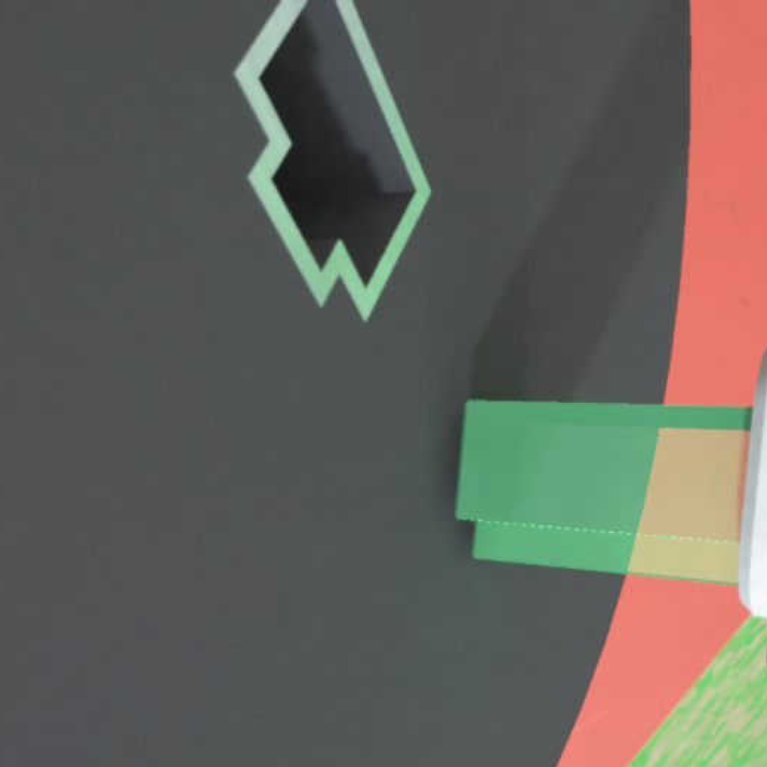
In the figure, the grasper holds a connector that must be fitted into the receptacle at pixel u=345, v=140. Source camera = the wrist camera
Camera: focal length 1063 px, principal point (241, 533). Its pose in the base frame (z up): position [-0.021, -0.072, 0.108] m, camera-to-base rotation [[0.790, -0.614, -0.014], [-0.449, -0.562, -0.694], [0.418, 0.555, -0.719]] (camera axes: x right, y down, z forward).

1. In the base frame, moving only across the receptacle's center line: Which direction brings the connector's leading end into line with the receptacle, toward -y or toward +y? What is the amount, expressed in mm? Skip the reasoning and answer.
+y, 23.2 mm

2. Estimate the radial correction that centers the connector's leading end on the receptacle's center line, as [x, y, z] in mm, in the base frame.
[1.0, 23.2, -0.7]

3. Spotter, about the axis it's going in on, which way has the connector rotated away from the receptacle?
Counterclockwise

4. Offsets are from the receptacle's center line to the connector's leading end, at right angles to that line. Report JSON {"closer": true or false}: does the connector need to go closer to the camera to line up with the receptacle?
{"closer": true}

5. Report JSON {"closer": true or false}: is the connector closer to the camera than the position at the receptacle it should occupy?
{"closer": false}

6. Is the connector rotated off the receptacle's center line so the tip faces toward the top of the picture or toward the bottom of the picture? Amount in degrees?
Down, 1°

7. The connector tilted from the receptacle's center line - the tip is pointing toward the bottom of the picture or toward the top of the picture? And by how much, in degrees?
Down, 1°

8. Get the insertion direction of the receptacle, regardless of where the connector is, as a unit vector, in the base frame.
[-0.56, 0.00, -0.83]

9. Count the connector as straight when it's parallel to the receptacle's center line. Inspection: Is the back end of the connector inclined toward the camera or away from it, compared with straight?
The back end is inclined 5° away from the camera.
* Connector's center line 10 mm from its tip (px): (667, 477)
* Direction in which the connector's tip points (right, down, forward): [-0.84, -0.09, 0.54]
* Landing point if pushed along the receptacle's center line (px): (482, 466)
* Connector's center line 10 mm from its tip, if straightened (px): (663, 481)
